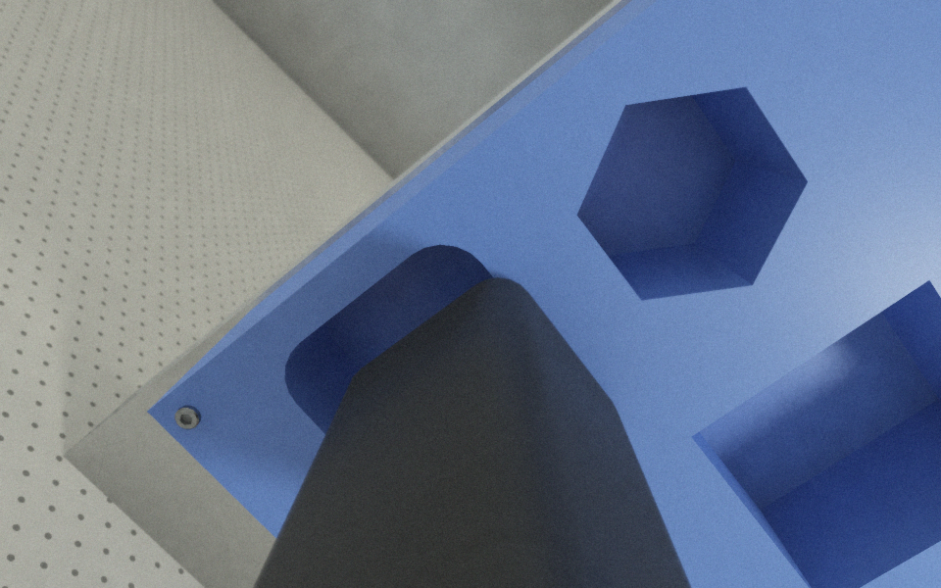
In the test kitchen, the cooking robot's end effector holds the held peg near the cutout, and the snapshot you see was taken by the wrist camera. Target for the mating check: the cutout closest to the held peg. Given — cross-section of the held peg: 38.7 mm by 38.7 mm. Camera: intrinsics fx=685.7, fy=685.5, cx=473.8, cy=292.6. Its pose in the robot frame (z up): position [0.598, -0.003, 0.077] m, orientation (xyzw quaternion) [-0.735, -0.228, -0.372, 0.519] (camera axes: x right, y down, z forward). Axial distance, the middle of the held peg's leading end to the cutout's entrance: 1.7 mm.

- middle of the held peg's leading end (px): (483, 408)
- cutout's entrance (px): (432, 388)
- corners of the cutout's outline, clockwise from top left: (264, 370), (450, 224), (598, 406), (417, 531)
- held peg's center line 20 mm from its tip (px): (483, 465)
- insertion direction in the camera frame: [0.01, -0.29, 0.96]
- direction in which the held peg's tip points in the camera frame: [0.02, -0.28, 0.96]
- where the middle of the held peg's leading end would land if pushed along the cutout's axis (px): (483, 404)
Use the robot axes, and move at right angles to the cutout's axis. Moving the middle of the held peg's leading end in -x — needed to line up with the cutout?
yes
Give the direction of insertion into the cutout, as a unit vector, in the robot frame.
[0.09, 1.00, 0.00]
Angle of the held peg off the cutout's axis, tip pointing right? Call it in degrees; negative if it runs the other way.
+1
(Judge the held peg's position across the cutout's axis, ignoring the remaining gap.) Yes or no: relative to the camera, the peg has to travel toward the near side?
Yes
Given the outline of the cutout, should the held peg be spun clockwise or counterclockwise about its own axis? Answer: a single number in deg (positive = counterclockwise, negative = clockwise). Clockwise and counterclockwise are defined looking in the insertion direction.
+1
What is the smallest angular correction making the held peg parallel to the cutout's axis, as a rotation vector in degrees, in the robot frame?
[0, 0, 1]
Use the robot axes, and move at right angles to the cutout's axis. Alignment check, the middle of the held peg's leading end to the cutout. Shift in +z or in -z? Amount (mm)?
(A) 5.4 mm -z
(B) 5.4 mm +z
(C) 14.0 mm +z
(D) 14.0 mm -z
A
